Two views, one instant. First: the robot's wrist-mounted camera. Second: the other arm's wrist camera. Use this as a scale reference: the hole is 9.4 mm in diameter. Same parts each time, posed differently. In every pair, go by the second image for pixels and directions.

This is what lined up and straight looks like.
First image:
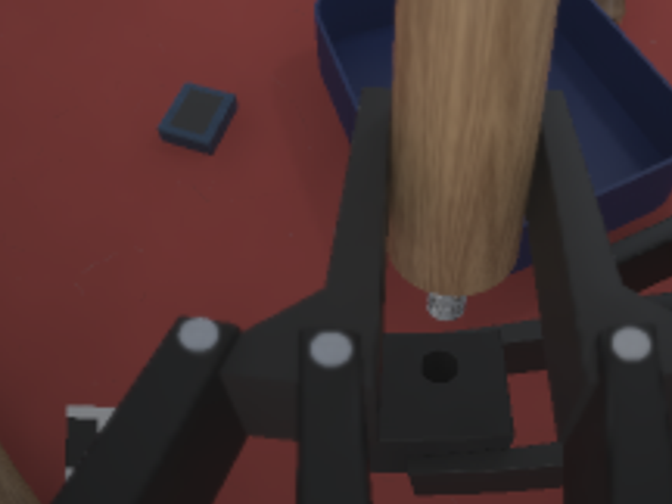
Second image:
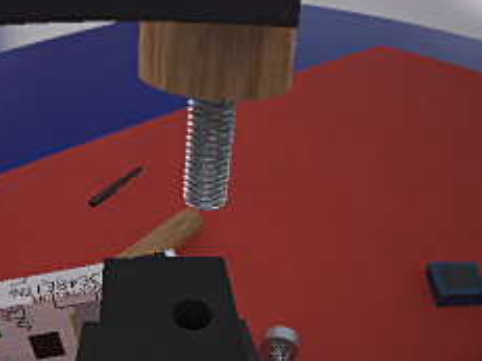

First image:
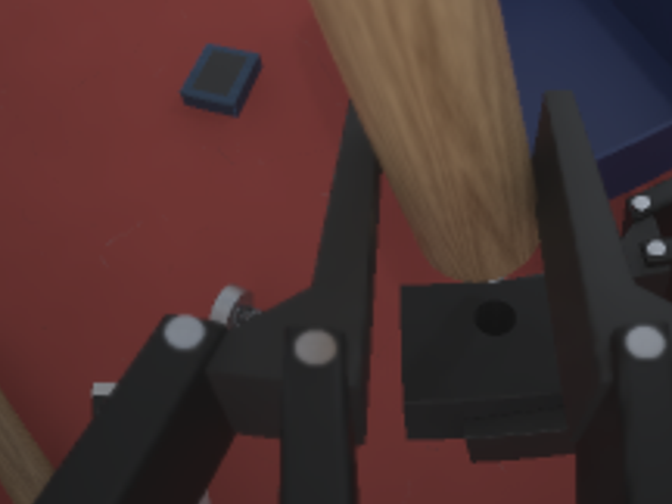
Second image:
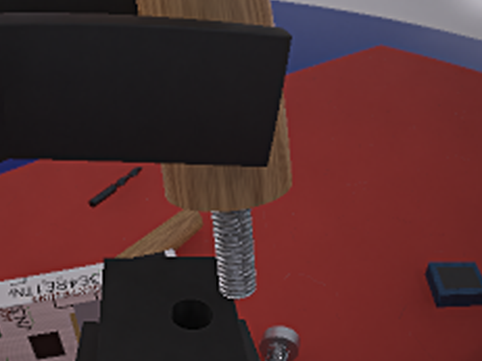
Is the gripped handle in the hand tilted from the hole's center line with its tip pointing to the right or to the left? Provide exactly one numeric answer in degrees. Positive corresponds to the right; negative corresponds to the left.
12

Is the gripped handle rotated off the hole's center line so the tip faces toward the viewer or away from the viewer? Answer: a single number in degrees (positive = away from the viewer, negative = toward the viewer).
-9

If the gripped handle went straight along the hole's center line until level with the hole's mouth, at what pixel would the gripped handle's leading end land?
[233, 313]

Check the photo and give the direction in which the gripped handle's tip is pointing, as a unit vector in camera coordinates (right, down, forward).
[0.17, 0.93, 0.31]

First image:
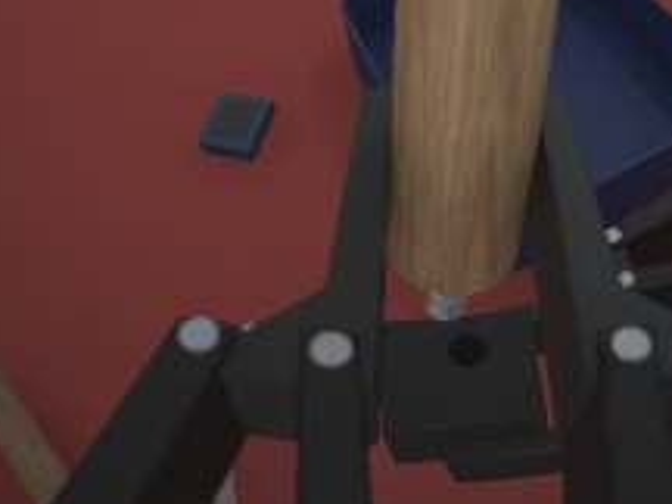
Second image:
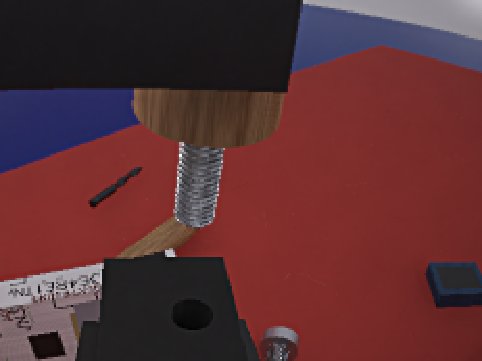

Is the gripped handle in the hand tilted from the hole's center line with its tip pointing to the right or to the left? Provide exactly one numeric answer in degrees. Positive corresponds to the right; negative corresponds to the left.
-2

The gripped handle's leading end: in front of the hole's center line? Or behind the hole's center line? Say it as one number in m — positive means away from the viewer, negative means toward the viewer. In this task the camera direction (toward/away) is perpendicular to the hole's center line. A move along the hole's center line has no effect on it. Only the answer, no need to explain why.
0.0032

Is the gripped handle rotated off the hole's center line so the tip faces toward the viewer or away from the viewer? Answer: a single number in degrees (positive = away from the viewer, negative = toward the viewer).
7

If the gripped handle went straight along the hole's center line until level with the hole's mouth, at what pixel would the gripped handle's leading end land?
[185, 303]

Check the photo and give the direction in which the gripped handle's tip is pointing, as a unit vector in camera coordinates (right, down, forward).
[-0.01, 0.80, 0.60]

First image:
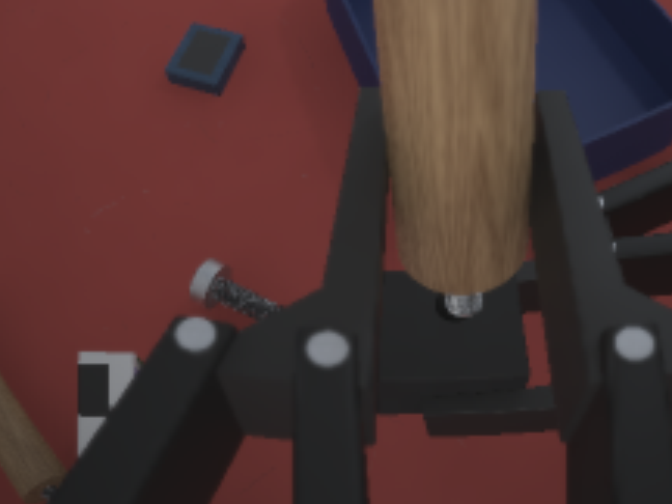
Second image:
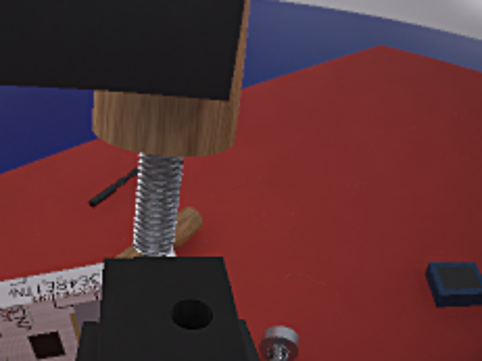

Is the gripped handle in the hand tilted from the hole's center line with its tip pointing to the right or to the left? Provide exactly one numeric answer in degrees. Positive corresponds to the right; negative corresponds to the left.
-3

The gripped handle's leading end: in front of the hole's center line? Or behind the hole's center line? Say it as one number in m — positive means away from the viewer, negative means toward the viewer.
-0.0013

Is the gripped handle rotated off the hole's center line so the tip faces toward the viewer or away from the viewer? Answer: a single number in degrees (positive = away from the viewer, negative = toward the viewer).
-5

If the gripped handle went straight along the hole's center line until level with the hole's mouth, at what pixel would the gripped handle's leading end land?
[150, 315]

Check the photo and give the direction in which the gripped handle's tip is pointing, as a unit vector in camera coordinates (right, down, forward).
[-0.06, 0.90, 0.42]

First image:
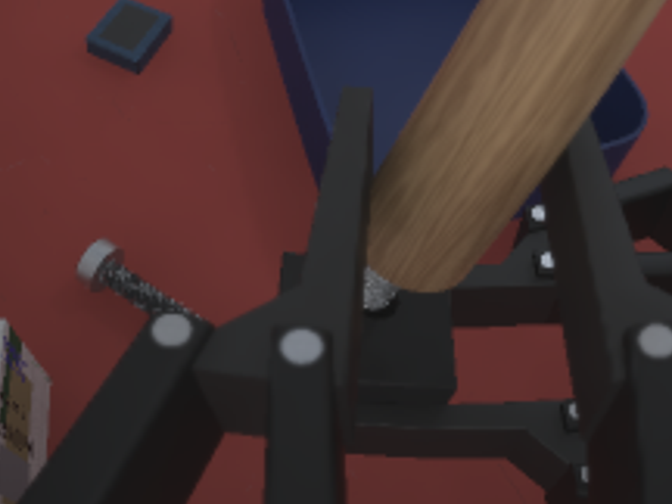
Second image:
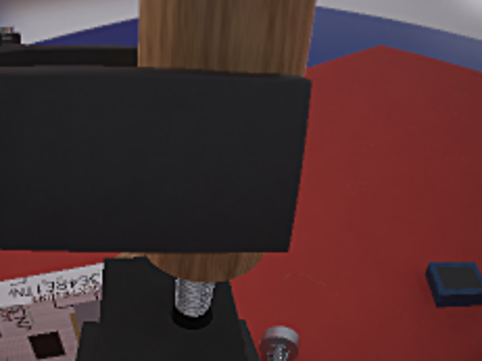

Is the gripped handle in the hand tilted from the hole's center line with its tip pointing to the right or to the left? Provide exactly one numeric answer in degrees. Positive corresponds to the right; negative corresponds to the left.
-1

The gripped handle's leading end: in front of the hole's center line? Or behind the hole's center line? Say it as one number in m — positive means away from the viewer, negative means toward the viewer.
0.0016

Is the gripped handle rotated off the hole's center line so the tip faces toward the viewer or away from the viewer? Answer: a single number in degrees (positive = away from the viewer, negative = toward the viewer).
11

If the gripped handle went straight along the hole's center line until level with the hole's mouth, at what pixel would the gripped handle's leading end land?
[191, 308]

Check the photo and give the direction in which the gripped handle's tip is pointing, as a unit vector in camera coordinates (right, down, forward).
[0.02, 0.76, 0.65]
